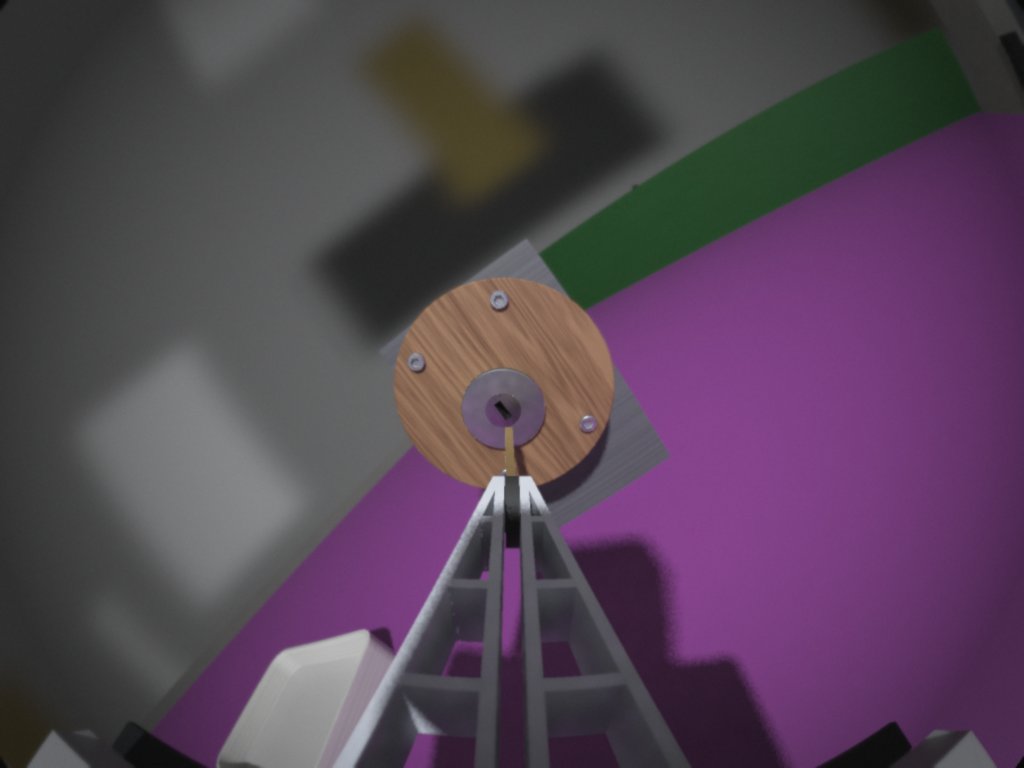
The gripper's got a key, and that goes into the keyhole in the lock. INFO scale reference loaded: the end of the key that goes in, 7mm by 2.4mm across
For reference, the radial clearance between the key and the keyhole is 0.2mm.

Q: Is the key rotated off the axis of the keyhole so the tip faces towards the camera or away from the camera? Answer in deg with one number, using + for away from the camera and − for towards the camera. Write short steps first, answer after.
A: If it were straight, the key would be seen about 22° from end-on
It's seen about 32° from end-on
Its rear end leans 32 - 22 = 10° away from the camera, so its tip points towards the camera
Answer: -10
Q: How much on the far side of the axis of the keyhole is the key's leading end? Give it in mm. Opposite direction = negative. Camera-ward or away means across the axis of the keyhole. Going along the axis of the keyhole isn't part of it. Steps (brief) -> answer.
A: Tip at (508, 431), keyhole at (503, 410)
Gap along the axis ≈ 12.6 mm
Pushed straight in, it lands at (508, 418)
Its miss has a component of 8.0 px away from the camera
Scale that way ≈ 2.6 px/mm
Offset = 8.0 / 2.6 = 3.1 mm
Answer: 3.1
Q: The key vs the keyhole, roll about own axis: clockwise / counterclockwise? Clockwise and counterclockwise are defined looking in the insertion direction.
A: clockwise
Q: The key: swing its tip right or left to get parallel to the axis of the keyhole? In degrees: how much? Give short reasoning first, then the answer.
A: Tip at (508, 431)
30 mm back along its center line: (510, 490)
If it were straight, that would be at (507, 474)
The difference has a component of 4.1 px right
At about 3.76 px/mm, that's 4.1 / 3.76 = 1.1 mm
Its rear end leans asin(1.1 / 30) = 2° that way, so its tip points left
Answer: right, 2 deg
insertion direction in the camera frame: [0.00, -0.26, 0.97]
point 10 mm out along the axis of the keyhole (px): (502, 420)
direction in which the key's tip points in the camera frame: [-0.03, -0.43, 0.90]
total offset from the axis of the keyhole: 3.8 mm
